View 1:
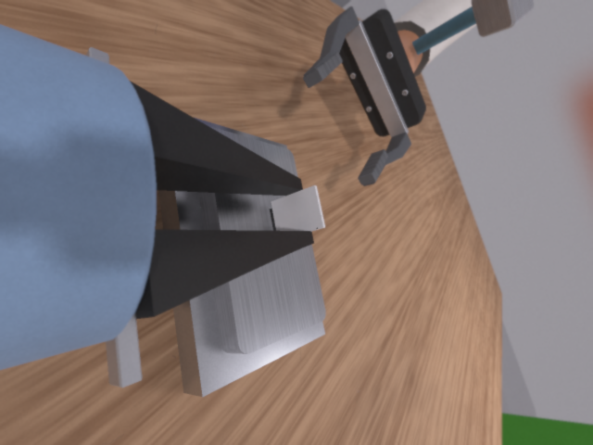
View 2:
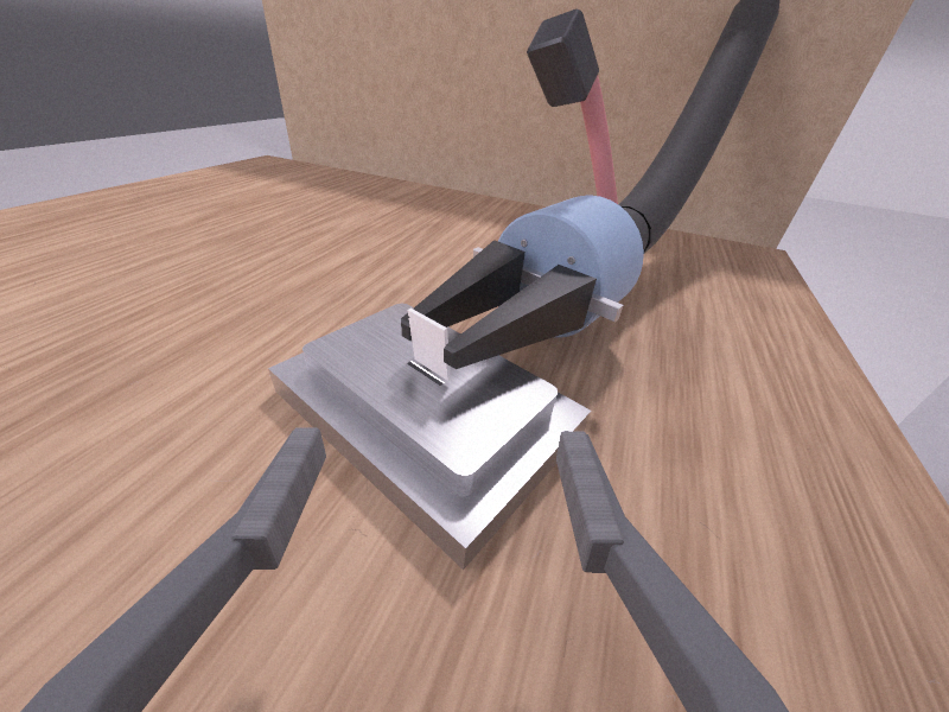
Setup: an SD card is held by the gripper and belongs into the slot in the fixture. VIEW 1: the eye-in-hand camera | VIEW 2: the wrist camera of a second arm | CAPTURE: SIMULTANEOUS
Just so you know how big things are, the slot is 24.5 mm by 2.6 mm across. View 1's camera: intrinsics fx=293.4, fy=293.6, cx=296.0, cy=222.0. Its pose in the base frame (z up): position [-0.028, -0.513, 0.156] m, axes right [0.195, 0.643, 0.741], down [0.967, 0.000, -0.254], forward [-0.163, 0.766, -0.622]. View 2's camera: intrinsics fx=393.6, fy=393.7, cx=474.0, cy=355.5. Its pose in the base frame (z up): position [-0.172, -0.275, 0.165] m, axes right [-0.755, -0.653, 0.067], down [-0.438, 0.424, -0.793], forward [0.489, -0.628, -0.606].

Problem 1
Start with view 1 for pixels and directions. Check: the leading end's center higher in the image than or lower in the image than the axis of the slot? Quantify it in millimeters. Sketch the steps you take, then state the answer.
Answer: Leading end at [275, 220], slot at [274, 227]
Gap along the axis ≈ 3.4 mm
Pushed straight in, it lands at [271, 222]
Its miss has a component of 6.1 px up in the image
Scale that way ≈ 1.62 px/mm
Offset = 6.1 / 1.62 = 3.8 mm
So: higher, 3.8 mm
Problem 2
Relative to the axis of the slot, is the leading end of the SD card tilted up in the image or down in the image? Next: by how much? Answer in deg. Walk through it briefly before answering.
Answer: Leading end at [275, 220]
30 mm back along its center line: [317, 207]
If it were straight, that would be at [313, 206]
The difference has a component of 1.6 px down in the image
At about 1.82 px/mm, that's 1.6 / 1.82 = 0.9 mm
Its tail end leans asin(0.9 / 30) = 2° that way, so its leading end points up in the image
So: up, 2 degrees
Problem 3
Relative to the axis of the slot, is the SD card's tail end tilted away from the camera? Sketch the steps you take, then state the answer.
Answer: Leading end at [275, 220]
30 mm back along its center line: [317, 207]
If it were straight, that would be at [313, 206]
The difference has a component of 3.2 px away from the camera
At about 1.02 px/mm, that's 3.2 / 1.02 = 3.1 mm
Its tail end leans asin(3.1 / 30) = 6° that way, so its leading end points toward the camera
So: yes
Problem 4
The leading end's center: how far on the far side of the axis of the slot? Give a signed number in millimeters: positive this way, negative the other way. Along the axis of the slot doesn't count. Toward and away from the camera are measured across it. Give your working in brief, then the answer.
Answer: View 1: leading end at [275, 220], slot at [274, 227]
View 2: leading end at [432, 369], slot at [425, 372]
Let g be the gap along the axis, d the offset away from view 1's camera, and s the offset downward in view 1
s ≈ -3.8 mm
In view 1 it looks 1.8 mm out along the axis: 0.73 g + 0.68 d + 0.01 s = 1.8
In view 2 it looks 1.9 mm out along the axis: 0.77 g - 0.54 d + 0.35 s = 1.9
Solving: g = 3.5 mm, d = -1.0 mm
So: -1.0
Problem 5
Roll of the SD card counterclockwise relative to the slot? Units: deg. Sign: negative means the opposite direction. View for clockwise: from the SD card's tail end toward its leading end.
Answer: 0
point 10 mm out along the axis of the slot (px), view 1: [286, 223]
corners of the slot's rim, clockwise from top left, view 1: [269, 208], [272, 208], [279, 246], [276, 247]
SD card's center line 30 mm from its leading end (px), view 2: [427, 322]
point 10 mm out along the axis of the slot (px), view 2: [424, 357]
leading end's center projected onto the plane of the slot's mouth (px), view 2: [432, 374]
